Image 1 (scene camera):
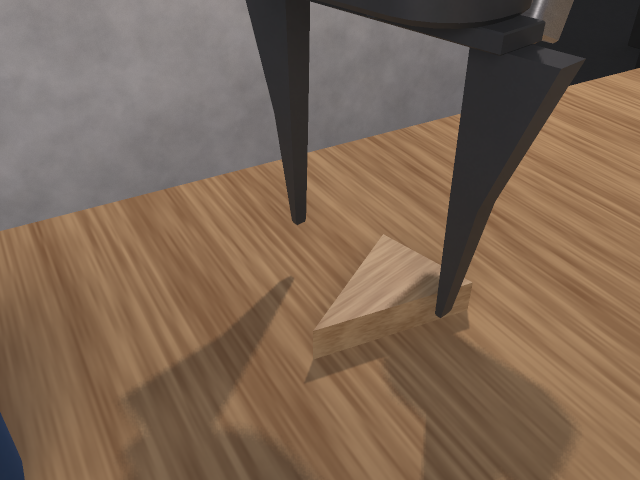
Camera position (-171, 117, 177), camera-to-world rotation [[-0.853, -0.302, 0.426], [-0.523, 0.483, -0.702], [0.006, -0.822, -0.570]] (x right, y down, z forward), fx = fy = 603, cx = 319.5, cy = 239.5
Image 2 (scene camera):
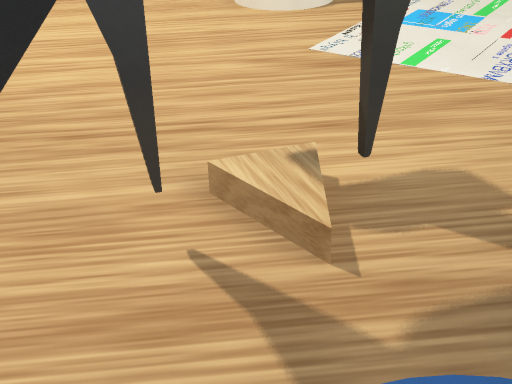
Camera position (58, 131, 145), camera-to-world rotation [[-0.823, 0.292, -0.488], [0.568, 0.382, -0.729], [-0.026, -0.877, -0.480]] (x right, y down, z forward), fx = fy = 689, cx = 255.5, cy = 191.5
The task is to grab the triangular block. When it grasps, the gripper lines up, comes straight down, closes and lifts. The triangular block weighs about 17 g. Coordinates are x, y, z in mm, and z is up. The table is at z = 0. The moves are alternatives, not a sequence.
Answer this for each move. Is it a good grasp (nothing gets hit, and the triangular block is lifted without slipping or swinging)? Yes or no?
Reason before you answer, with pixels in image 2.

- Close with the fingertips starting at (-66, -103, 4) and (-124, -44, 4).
Open fingertips: (192, 188) and (387, 201)
Their height above the table: 4 mm
Way in: clear.
The fingers overlap it by 11 mm from their tips.
Width at the pads: 37 mm
Once gripped, the pads press on it about 20° from head-on.
Weight: about 17 g
Center of mass: (282, 190), 8 mm horizontally from the middle of where it's gripped
The pads can hold that.
Answer: Yes

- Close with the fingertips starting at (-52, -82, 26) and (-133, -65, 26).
Open fingertips: (183, 171) and (369, 132)
Their height above the table: 26 mm
Way in: clear.
Between the pads: nothing. They close 10 mm short of it.
Answer: No

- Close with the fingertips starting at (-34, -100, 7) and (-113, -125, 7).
Open fingertips: (127, 207) and (252, 137)
Their height above the table: 7 mm
Way in: clear.
Between the pads: nothing. They close 7 mm to the side of it.
Answer: No
